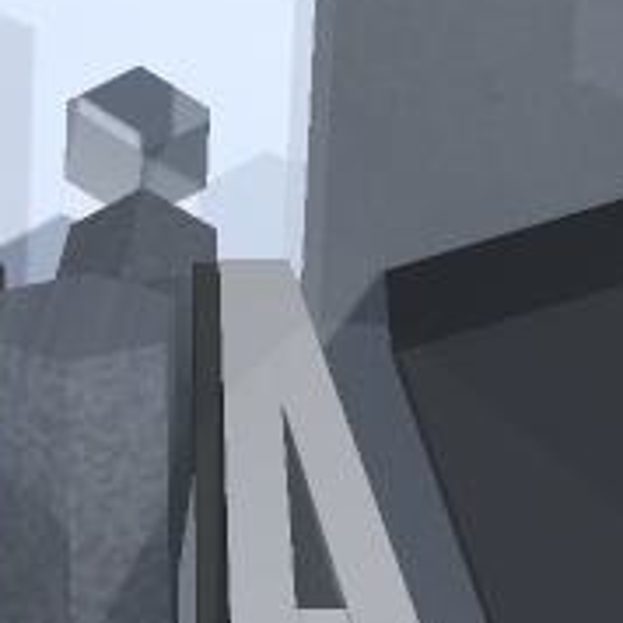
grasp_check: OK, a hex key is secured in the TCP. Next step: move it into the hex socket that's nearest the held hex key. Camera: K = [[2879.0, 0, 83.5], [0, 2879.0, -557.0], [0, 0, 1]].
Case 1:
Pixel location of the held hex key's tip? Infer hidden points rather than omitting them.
(145,263)
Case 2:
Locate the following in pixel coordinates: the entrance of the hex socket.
(137,144)
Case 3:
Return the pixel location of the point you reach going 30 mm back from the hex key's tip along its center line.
(86,532)
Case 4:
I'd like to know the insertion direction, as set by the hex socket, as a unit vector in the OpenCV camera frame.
[0.07, -0.13, 0.99]
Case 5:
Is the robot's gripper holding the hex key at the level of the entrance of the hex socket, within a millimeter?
No
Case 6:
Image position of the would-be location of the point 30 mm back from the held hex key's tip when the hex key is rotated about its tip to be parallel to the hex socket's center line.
(114,535)
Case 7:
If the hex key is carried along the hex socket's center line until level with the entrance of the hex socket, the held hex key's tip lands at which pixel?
(154,180)
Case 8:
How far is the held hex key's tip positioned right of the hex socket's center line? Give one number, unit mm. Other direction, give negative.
+1
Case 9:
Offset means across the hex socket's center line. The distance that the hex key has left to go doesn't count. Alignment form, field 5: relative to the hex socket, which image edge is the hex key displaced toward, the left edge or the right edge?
Right edge
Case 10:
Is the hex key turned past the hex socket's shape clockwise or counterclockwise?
counterclockwise
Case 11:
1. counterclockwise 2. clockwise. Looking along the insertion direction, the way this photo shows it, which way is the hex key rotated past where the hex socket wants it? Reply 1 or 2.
1
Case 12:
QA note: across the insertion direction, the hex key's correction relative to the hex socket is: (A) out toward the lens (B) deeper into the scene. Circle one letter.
A
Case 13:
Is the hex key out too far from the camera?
Yes
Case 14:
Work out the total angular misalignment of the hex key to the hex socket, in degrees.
2°
